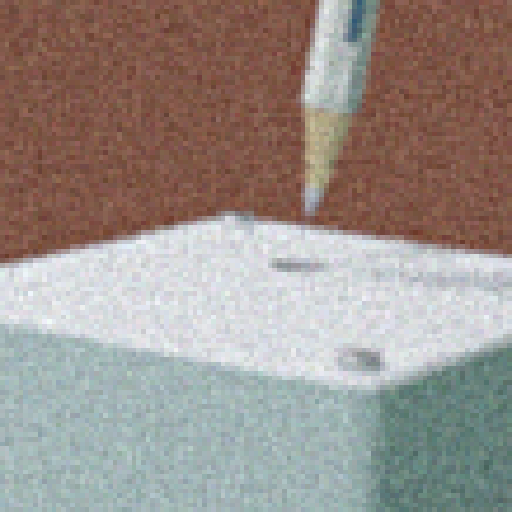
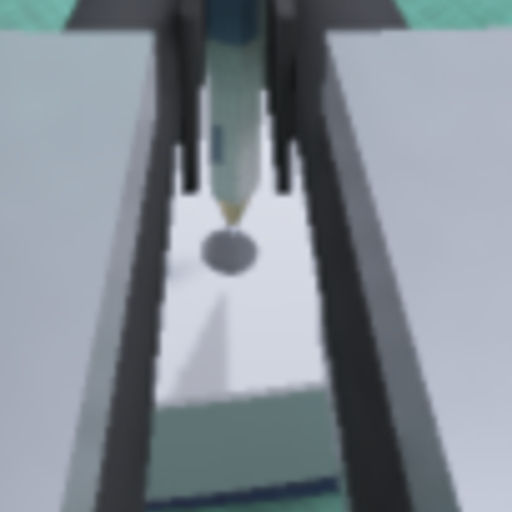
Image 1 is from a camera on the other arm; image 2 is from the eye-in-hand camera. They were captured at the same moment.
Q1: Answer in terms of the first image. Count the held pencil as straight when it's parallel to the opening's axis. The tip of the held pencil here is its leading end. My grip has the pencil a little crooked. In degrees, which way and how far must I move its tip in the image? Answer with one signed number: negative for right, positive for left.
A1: -9°
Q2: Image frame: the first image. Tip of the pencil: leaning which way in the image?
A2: Left
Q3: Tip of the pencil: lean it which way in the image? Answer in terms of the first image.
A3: Right
